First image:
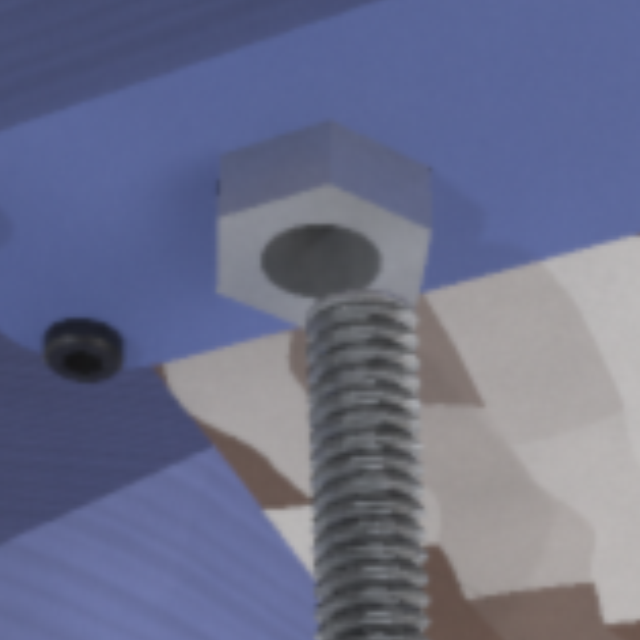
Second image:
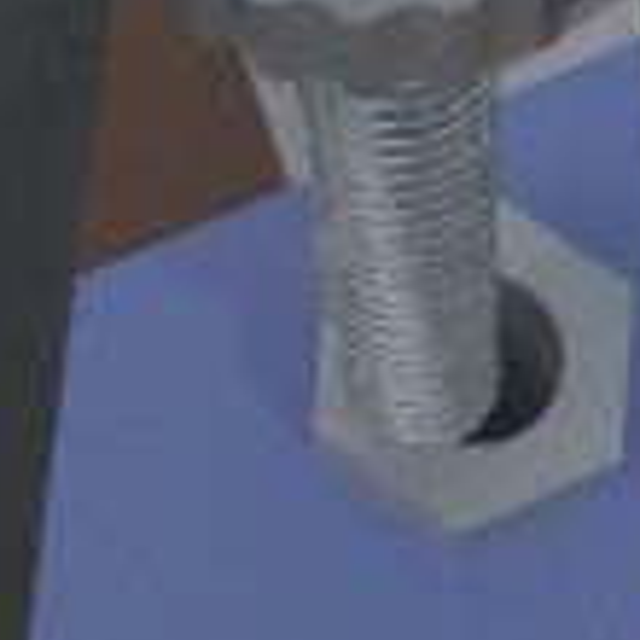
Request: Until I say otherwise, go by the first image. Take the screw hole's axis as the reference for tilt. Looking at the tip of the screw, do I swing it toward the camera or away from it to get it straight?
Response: Away

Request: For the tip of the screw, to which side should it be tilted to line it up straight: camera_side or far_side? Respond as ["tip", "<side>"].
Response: ["tip", "far_side"]

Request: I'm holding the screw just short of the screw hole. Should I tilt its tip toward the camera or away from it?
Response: Away from the camera.

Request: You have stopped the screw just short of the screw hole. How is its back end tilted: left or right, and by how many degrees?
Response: Right, 2°

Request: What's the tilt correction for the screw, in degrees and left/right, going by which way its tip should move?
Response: 2° right

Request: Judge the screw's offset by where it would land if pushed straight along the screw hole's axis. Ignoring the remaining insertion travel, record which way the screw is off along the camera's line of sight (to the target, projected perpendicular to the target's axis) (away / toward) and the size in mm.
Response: Toward, 2 mm

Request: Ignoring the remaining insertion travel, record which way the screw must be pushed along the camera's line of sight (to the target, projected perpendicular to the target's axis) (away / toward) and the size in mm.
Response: Away, 2 mm

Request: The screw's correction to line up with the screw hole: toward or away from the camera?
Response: Away

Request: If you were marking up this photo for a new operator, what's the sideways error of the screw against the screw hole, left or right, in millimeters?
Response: Right, 3 mm

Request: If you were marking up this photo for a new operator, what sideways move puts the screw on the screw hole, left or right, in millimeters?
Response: Left, 3 mm

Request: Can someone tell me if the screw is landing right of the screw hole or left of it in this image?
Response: It's landing right of it.
